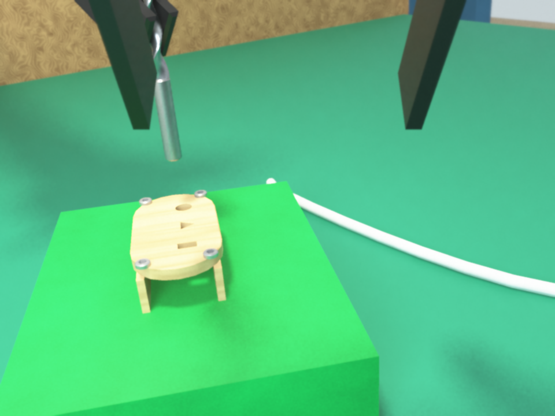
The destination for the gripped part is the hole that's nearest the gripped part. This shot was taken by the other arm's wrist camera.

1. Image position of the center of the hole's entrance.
[183, 207]
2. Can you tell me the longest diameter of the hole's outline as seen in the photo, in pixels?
17 px
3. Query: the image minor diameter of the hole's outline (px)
7 px
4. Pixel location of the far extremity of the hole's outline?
[183, 203]
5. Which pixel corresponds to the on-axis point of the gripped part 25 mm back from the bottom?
[164, 104]
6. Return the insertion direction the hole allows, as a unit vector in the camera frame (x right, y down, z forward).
[0.07, 0.90, 0.43]
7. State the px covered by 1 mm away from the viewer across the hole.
0.9
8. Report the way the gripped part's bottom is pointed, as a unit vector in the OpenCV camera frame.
[0.08, 0.90, 0.43]
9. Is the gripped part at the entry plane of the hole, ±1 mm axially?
no
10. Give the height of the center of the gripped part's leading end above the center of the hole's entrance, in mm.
23.6 mm
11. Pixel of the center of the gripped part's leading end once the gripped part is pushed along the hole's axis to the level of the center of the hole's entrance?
[181, 206]
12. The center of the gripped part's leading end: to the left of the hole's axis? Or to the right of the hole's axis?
left
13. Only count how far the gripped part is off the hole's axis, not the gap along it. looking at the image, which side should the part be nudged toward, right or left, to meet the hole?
right
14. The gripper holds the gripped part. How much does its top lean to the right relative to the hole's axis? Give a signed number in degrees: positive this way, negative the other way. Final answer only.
0
